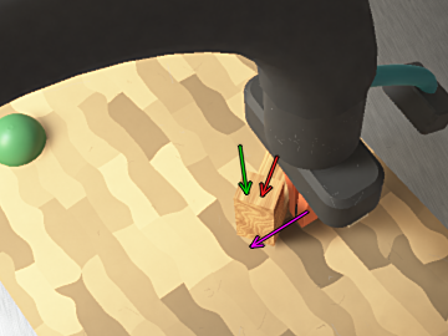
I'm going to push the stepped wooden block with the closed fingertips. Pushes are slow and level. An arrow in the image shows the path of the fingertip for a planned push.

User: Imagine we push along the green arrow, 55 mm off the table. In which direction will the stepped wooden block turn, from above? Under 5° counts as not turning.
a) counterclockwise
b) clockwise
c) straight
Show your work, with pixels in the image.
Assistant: The push goes from [240, 145] to [246, 193].
In the image, it goes mostly down.
The center of mass is at [266, 198]. Projected to the push's height, it's at [265, 181].
The push's line passes left of the center of mass.
Pushing down, left of the center of mass, turns it counterclockwise.
Answer: a
